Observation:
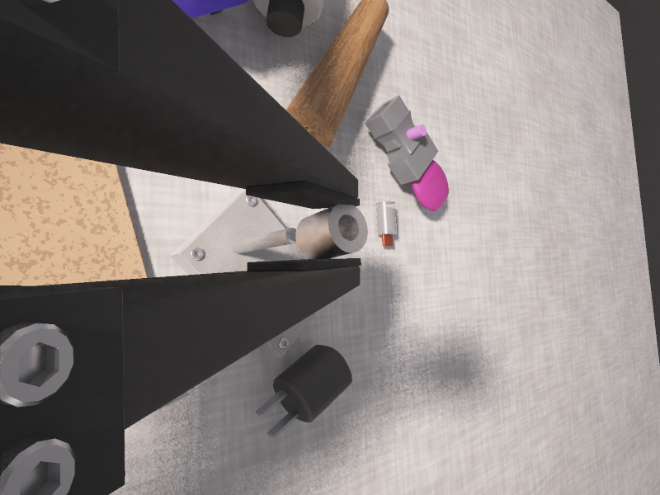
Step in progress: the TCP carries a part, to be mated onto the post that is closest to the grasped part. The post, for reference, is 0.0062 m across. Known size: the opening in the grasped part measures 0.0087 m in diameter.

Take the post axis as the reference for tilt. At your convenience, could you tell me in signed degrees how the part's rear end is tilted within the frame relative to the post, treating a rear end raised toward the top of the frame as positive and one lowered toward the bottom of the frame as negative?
+4.4°
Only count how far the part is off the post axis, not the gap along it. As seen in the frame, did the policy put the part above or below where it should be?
Below
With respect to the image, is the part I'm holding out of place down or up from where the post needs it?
down
